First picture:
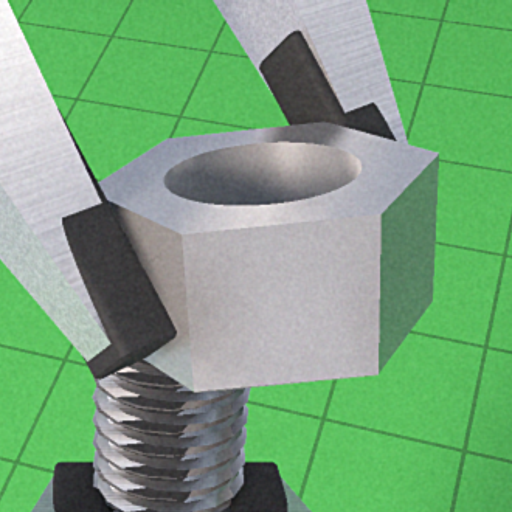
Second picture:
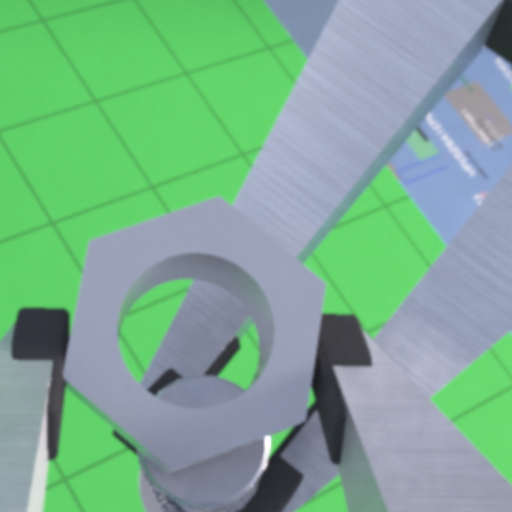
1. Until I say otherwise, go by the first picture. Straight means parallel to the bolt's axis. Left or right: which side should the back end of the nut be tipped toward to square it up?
Right
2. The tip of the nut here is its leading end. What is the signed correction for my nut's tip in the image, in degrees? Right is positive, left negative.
-6°
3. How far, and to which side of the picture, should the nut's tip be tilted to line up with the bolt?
6° to the left
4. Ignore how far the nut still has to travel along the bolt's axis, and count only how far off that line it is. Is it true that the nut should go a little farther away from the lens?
Yes
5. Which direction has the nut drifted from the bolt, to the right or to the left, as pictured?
It has drifted to the right.
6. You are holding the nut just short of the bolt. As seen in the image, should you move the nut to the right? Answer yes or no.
No
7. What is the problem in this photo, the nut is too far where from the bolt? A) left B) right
B
